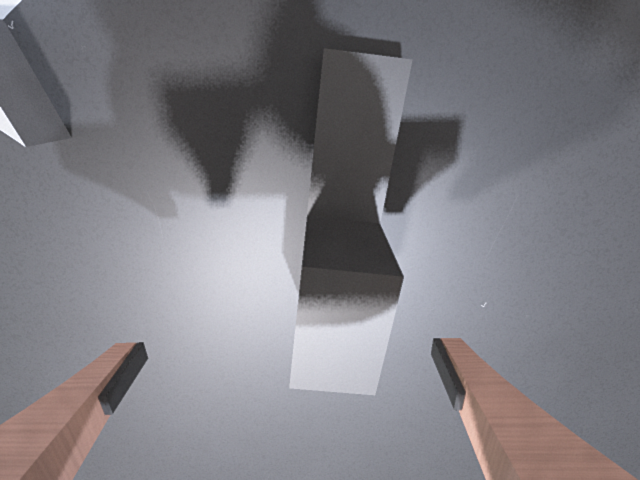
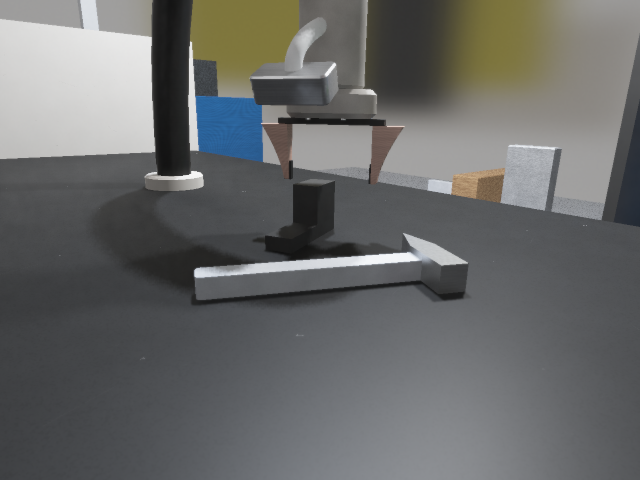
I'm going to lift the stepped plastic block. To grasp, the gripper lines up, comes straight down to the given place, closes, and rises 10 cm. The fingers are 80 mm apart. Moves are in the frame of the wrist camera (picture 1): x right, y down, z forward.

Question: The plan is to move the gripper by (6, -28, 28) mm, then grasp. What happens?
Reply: It's held firmly, and lifts cleanly.

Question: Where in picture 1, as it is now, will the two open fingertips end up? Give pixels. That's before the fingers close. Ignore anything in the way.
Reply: (202, 248) and (422, 245)

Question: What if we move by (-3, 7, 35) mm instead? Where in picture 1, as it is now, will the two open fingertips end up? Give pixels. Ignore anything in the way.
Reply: (186, 337) and (394, 334)

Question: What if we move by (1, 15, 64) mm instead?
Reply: (219, 336) and (389, 333)

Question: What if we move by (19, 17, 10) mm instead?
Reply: (223, 394) and (480, 390)

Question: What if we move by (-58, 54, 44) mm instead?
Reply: (60, 446) and (255, 444)

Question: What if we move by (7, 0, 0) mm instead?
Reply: (171, 349) and (456, 345)

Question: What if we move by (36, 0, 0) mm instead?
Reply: (273, 349) and (559, 345)
